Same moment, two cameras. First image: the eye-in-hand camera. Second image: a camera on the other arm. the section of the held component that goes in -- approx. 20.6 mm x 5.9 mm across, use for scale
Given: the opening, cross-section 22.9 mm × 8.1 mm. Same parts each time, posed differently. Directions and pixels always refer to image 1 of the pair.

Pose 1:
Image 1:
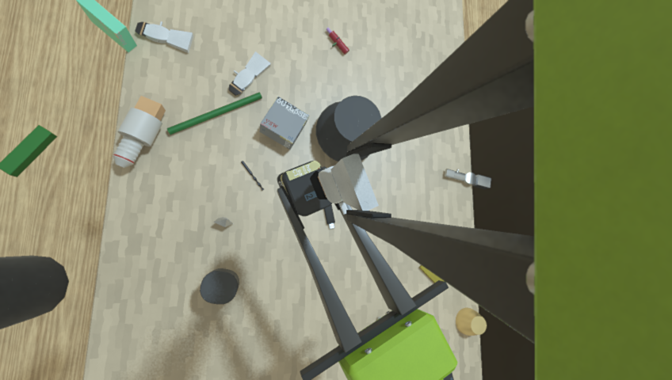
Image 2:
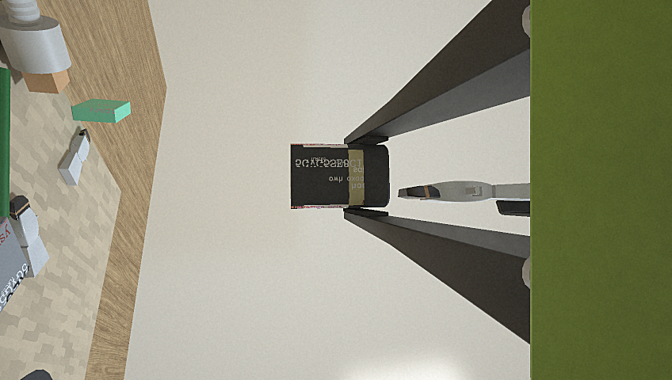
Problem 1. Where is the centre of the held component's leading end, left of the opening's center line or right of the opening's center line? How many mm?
0 mm
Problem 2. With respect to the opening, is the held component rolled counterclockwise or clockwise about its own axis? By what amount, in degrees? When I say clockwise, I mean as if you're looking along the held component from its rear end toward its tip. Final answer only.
0 degrees
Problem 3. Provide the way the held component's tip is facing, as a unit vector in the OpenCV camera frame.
[-0.29, 0.01, 0.96]

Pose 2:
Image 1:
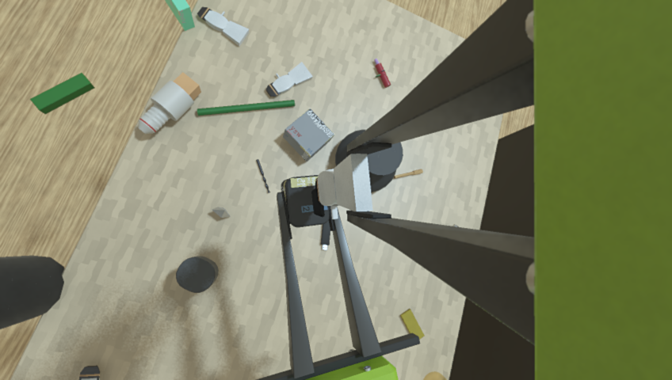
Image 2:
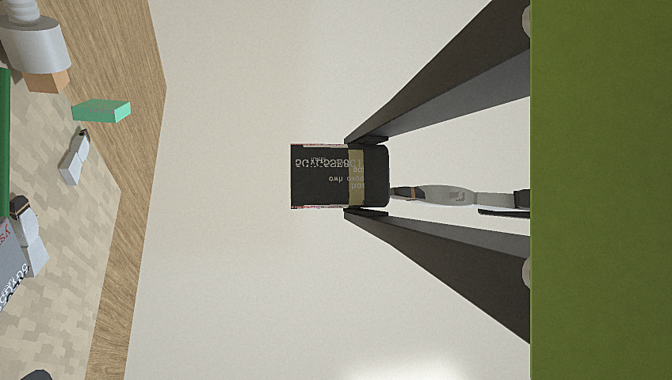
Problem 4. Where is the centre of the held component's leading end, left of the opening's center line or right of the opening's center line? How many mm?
left, 1 mm
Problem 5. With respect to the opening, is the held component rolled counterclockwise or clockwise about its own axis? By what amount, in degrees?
clockwise, 1 degree
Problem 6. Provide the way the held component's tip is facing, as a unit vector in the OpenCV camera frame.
[-0.34, 0.05, 0.94]

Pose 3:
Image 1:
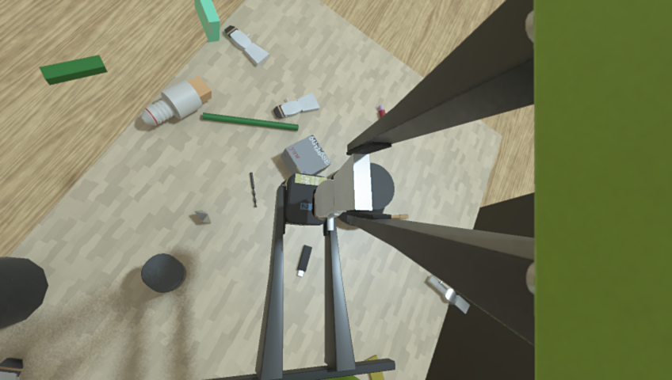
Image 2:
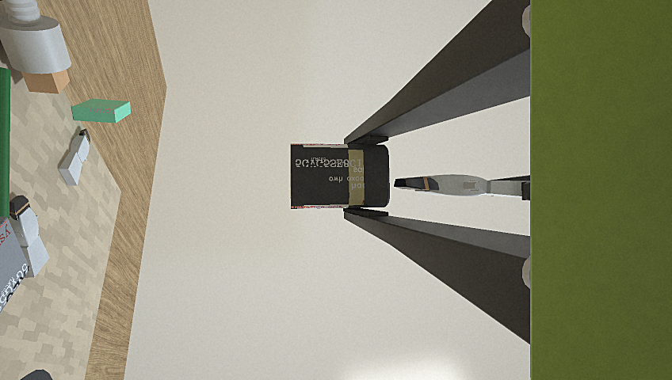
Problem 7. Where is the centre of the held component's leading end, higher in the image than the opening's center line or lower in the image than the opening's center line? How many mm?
lower, 3 mm
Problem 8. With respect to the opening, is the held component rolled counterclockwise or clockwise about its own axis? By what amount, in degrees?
counterclockwise, 4 degrees
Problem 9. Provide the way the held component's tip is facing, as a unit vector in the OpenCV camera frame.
[-0.38, 0.22, 0.90]

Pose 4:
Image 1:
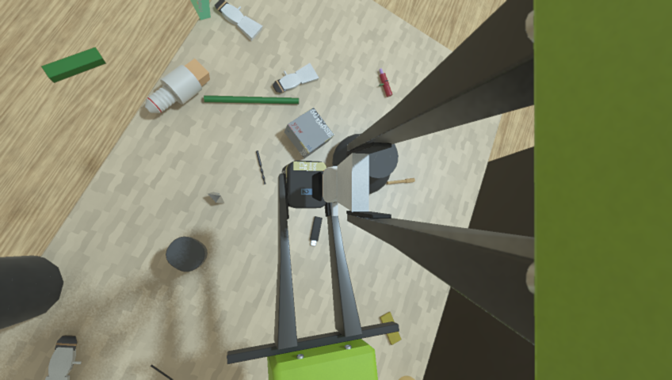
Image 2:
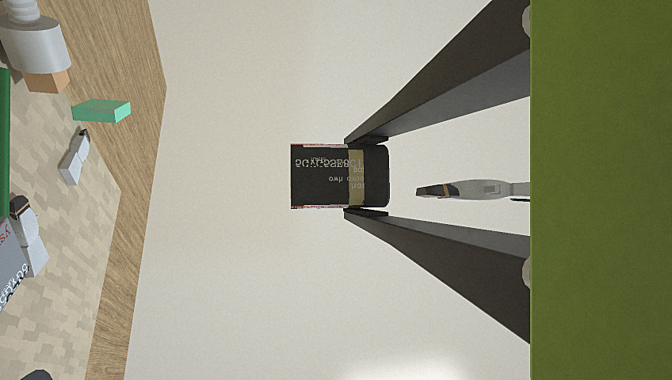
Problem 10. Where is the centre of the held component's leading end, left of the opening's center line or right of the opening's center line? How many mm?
0 mm
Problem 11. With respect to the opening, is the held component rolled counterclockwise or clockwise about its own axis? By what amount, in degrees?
0 degrees
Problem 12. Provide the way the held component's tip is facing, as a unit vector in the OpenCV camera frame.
[-0.28, 0.01, 0.96]

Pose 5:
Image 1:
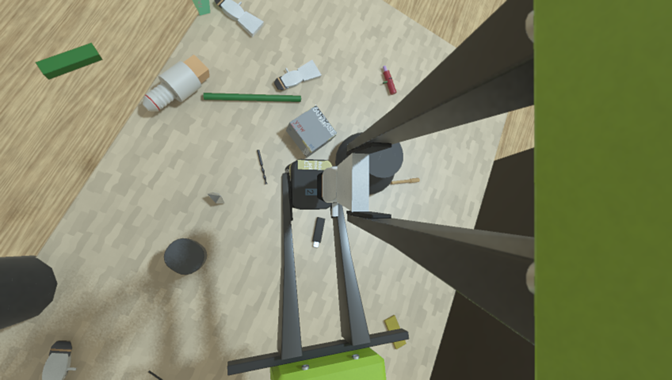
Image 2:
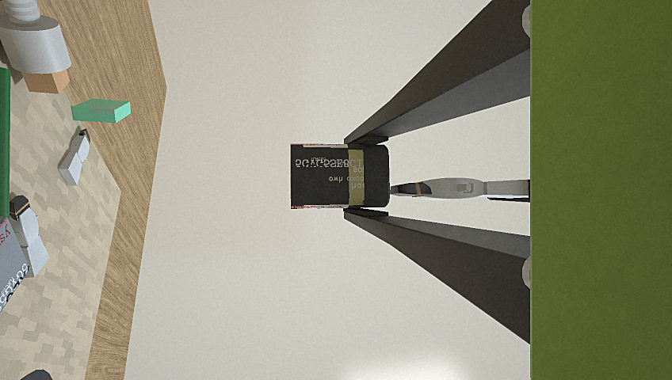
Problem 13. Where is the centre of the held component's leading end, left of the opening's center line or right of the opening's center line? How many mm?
left, 1 mm
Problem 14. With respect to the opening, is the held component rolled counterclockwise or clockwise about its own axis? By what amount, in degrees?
0 degrees
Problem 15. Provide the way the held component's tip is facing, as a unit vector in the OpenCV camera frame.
[-0.28, 0.01, 0.96]
